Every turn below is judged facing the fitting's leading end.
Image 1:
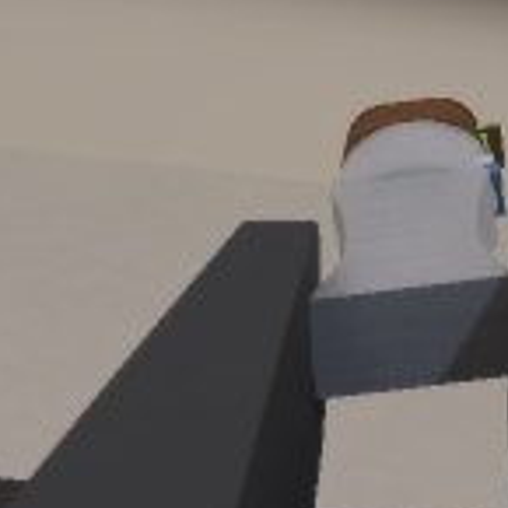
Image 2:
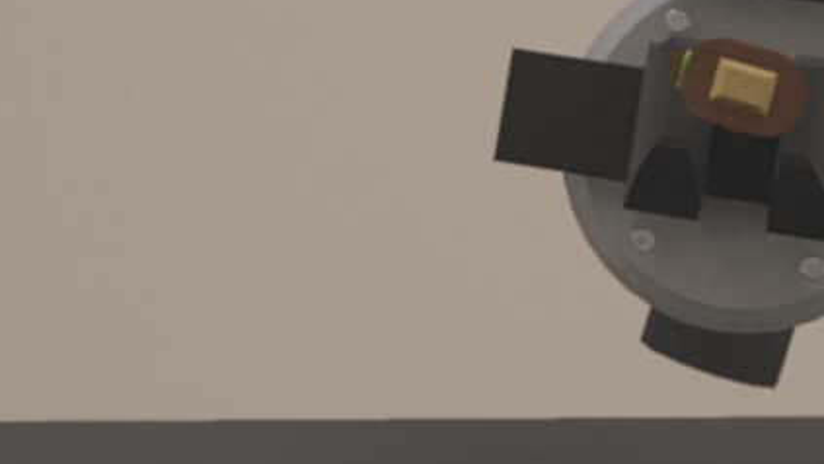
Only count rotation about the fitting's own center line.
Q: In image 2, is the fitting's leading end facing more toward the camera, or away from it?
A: toward

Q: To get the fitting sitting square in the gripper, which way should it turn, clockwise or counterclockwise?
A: counterclockwise
